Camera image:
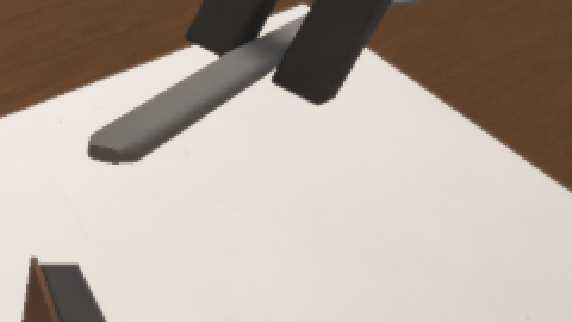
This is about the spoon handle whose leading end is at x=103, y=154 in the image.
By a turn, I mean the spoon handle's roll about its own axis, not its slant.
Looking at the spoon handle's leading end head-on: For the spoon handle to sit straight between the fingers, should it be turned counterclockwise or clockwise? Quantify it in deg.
clockwise, 21°
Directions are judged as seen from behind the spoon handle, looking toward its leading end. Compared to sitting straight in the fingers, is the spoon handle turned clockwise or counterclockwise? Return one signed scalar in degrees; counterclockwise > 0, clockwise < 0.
-21
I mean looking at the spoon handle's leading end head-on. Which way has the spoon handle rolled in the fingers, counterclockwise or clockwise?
counterclockwise
